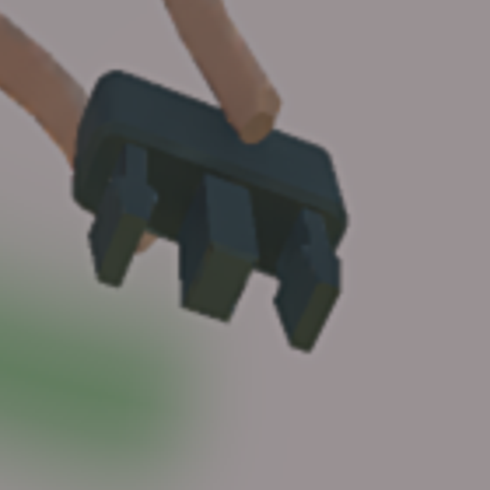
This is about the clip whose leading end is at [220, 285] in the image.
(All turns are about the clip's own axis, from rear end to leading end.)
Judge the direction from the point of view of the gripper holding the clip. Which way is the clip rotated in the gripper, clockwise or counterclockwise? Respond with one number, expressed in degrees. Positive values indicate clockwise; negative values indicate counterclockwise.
22
